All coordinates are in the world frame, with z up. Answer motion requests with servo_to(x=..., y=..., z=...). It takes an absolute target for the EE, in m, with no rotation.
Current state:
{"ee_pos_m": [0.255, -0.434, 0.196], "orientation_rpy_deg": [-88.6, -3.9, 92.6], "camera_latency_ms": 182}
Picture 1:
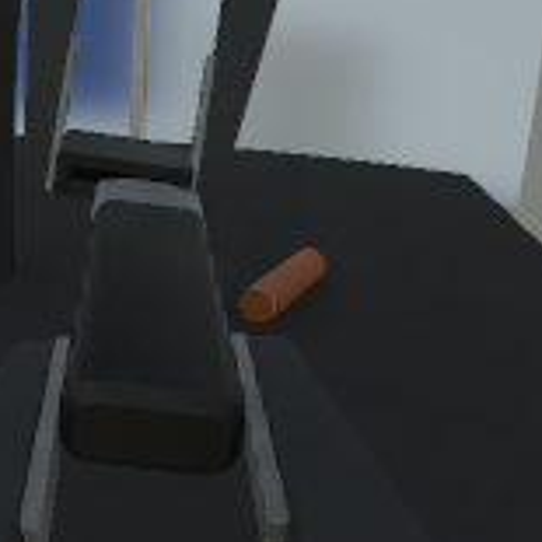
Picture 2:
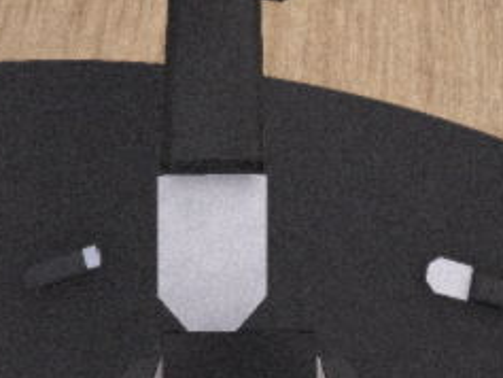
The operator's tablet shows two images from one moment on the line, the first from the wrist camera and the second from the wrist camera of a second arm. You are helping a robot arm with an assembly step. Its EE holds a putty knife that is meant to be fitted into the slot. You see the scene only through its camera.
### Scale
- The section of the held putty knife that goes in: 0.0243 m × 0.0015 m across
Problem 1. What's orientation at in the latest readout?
[-88.6, -3.9, 92.6]
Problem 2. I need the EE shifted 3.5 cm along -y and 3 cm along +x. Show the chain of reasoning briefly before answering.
Now at [0.255, -0.434, 0.196]
Move by [0.030, -0.035, 0.000]
x: 0.255 + 0.030 = 0.285
y: -0.434 - 0.035 = -0.469
z: 0.196 + 0.000 = 0.196
=> servo_to(x=0.285, y=-0.469, z=0.196)
